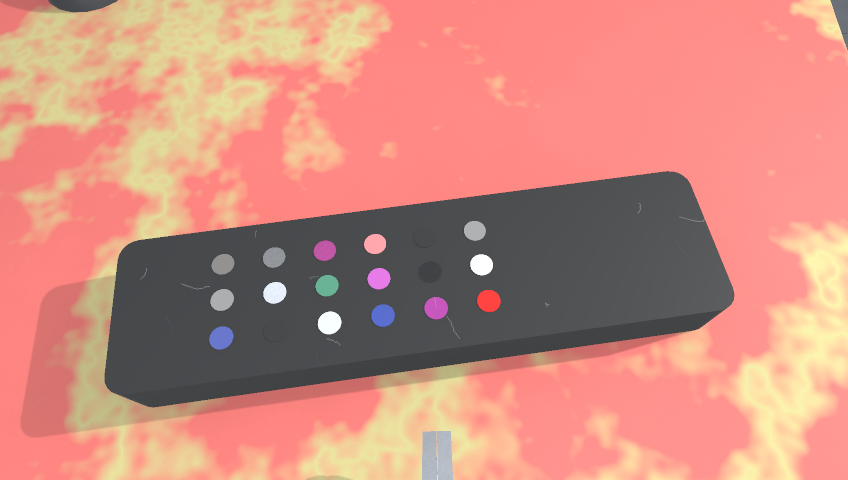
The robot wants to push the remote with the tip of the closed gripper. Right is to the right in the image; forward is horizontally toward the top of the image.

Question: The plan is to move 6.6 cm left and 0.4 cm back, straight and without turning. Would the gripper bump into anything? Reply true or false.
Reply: false
